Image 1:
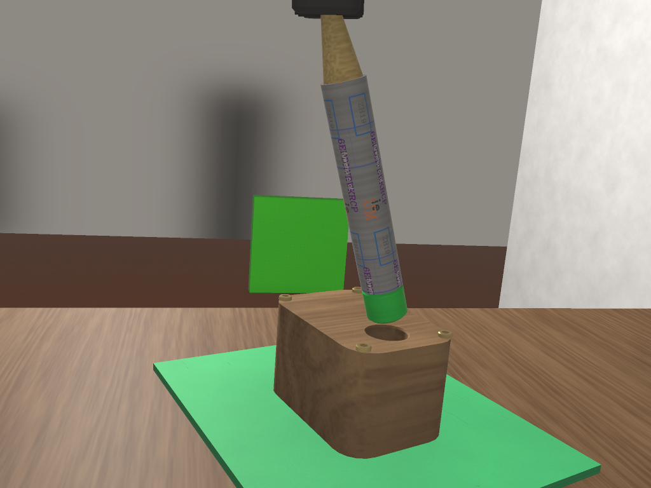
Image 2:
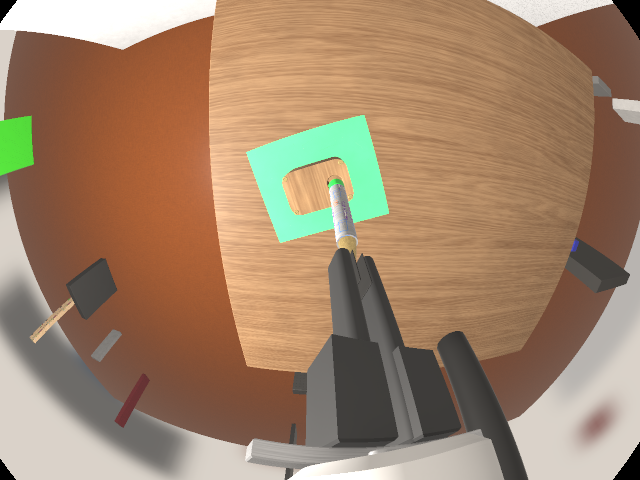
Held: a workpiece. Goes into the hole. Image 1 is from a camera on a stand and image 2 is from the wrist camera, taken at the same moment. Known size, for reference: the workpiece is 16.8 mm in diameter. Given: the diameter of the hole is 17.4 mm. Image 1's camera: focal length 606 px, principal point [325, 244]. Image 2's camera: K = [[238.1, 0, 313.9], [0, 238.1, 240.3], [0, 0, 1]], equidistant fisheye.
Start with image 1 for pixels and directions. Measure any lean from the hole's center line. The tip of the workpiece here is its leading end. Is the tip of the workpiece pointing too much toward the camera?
No

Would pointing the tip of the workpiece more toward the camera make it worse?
No

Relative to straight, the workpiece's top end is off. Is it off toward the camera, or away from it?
toward

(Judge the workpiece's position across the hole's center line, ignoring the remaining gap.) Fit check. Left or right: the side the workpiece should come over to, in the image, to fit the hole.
Right

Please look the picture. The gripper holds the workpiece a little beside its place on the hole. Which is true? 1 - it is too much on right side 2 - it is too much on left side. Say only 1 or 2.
2

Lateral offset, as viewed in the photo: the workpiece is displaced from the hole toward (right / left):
Left

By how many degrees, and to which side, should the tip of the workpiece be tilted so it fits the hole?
15° to the left

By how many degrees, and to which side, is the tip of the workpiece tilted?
15° to the right

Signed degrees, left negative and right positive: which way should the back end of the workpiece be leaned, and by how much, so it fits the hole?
+15°
